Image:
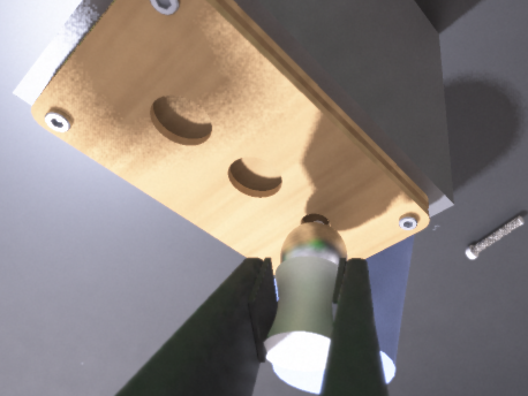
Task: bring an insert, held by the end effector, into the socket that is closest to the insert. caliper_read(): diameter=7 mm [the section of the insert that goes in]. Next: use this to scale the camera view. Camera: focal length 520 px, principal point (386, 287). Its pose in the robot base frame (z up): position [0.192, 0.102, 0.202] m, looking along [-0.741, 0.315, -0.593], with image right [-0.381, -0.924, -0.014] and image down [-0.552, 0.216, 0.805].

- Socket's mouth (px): (315, 224)
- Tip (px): (318, 224)
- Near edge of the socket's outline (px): (316, 214)
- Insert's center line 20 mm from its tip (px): (310, 282)
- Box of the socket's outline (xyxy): [301, 214, 329, 234]
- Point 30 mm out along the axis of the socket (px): (303, 314)
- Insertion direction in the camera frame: [0.01, -0.81, 0.59]
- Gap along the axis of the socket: 1.1 mm
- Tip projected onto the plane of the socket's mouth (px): (318, 222)
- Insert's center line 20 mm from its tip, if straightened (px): (310, 282)
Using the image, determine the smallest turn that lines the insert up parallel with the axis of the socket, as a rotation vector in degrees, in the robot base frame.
[0, 0, 0]
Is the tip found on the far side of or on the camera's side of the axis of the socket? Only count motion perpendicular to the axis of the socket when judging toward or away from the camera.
Camera's side
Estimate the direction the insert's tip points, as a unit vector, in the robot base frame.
[0.00, 0.00, -1.00]
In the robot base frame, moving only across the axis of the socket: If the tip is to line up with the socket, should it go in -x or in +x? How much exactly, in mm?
0.5 mm -x
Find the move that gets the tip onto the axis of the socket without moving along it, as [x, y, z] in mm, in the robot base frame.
[-0.5, 1.3, 0.0]
